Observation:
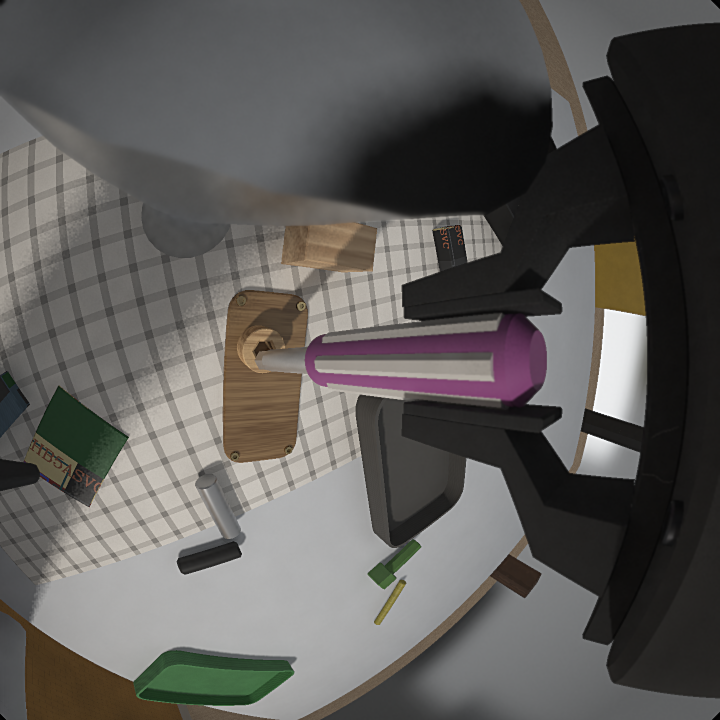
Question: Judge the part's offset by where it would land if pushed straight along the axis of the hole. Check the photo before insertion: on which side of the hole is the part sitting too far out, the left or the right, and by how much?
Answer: The left, 2 mm
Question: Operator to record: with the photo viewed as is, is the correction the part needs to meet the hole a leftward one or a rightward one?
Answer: Rightward
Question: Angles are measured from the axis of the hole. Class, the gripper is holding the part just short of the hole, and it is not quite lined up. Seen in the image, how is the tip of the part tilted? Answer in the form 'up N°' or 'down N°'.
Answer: down 12°
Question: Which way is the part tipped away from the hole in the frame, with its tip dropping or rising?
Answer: dropping
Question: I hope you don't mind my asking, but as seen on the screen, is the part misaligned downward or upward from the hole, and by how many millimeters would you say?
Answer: Downward, 3 mm
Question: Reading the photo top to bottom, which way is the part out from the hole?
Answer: Toward the bottom
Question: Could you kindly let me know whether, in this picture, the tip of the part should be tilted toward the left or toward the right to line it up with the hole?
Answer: The tip should be tilted toward the right.
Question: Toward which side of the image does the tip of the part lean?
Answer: Left
